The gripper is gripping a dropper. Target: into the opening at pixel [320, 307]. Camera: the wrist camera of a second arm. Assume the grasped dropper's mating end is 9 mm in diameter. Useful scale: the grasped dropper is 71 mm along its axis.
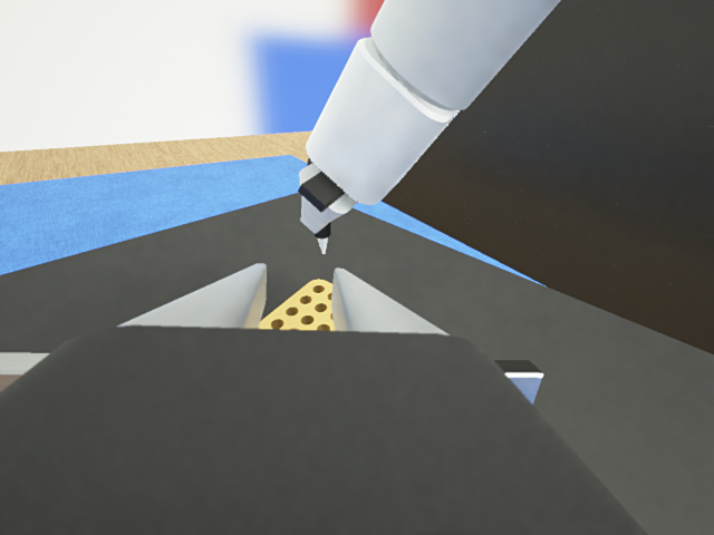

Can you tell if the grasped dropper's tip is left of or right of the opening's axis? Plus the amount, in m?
right, 0.006 m

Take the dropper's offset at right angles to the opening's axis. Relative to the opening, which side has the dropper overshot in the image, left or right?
Right

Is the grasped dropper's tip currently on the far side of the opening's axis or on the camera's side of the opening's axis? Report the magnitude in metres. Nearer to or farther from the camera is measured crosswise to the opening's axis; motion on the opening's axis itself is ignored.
far side, 0.013 m

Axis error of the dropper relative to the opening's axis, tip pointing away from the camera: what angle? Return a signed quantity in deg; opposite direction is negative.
0

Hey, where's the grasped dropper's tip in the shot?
x=323, y=253

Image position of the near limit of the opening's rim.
x=321, y=312

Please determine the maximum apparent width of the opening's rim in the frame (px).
13 px

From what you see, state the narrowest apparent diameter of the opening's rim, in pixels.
9 px

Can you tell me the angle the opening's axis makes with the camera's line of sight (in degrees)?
45°

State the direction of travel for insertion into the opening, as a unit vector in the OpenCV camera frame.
[0.01, 0.79, 0.62]

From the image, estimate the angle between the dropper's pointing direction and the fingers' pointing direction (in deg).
33°

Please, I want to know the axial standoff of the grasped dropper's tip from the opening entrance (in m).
0.042 m

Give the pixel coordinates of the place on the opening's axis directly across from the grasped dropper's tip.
x=316, y=265

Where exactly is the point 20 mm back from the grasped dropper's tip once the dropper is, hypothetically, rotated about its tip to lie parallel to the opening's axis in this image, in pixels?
x=321, y=230

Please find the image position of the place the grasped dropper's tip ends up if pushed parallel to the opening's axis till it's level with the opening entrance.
x=327, y=295
